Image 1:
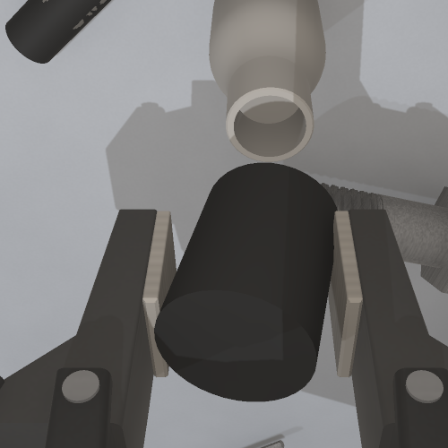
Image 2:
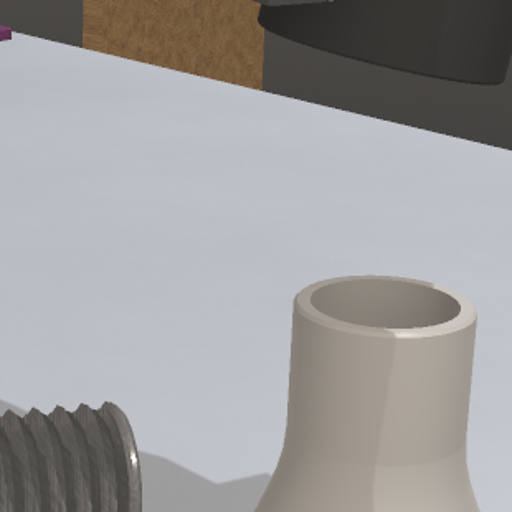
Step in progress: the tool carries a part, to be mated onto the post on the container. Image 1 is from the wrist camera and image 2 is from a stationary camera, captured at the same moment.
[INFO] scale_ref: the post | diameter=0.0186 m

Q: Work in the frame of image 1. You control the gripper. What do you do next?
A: Swing the part's tail end 12 deg right, pivoting on its leading end. Move the part 3.6 mm closer to the camera. Then slide it straight on.
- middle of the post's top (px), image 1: (269, 127)
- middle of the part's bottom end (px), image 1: (272, 217)
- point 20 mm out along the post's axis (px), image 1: (272, 186)
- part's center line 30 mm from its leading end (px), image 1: (236, 340)
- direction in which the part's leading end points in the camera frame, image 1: [0.20, -0.62, 0.76]
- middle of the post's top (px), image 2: (385, 303)
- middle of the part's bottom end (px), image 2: (380, 52)
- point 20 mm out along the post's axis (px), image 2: (399, 108)
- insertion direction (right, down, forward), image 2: [-0.05, 0.93, 0.36]
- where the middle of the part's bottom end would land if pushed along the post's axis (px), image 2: (364, 292)
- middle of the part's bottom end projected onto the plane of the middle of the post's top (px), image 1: (269, 141)

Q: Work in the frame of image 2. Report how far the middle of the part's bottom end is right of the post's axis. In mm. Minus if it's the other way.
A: -2.2

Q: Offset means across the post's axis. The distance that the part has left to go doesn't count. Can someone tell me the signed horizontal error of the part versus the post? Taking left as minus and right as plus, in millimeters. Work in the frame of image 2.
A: -2.2 mm

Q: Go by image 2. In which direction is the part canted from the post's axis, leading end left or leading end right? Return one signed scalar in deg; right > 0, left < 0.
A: -10

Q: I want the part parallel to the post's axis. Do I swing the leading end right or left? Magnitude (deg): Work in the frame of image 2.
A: right, 10 deg
